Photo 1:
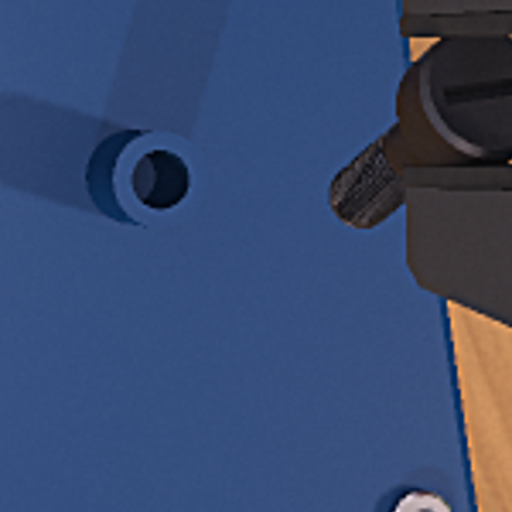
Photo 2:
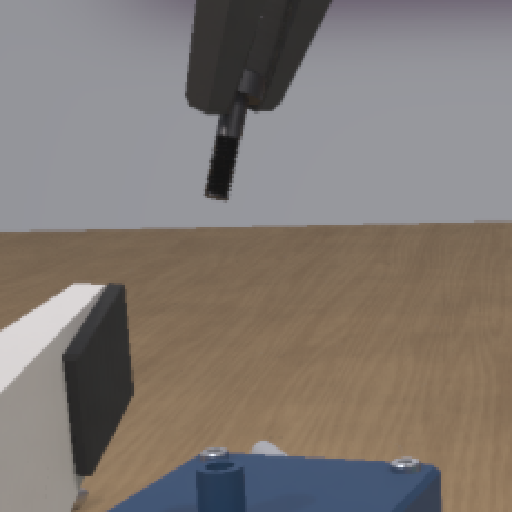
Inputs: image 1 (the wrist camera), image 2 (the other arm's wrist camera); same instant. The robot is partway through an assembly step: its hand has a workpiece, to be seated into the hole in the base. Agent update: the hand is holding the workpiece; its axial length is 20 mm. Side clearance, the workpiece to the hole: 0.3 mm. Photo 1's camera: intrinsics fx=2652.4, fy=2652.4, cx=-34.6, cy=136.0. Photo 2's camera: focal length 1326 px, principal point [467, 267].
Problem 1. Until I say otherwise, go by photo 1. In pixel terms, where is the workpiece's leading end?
[357, 199]
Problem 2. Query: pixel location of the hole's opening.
[160, 179]
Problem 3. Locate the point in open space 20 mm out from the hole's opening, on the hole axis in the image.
[230, 186]
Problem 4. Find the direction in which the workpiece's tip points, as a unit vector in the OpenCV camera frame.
[-0.22, 0.32, 0.92]
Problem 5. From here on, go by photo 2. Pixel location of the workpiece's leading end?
[216, 197]
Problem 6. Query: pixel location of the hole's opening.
[219, 466]
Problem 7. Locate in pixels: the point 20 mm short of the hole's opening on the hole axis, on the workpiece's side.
[213, 339]
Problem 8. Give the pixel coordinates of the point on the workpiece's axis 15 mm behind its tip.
[235, 101]
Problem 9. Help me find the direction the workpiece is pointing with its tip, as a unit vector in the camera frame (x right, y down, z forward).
[-0.17, 0.98, -0.14]
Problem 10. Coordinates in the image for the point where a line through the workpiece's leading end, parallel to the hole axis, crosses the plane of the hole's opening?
[229, 467]
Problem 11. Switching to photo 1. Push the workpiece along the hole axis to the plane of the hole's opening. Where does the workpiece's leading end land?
[186, 182]
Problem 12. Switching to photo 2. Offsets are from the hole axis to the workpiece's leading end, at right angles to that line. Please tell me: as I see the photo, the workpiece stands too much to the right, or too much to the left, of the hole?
Too much to the right
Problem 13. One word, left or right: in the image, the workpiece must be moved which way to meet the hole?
left
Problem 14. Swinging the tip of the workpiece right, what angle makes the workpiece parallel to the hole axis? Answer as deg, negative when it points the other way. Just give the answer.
14
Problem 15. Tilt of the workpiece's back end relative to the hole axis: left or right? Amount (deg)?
right, 14°
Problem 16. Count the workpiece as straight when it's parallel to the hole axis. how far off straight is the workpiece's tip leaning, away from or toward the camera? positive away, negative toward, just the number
-14°
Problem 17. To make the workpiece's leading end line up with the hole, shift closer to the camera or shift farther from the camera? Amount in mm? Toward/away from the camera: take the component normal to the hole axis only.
farther, 1.3 mm
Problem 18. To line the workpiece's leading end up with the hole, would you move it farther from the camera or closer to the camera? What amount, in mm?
farther, 1.3 mm
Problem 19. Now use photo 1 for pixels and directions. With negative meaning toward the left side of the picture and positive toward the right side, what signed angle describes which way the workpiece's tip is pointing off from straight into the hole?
-4°
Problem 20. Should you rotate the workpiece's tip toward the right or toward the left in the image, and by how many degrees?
Toward the right, 4°
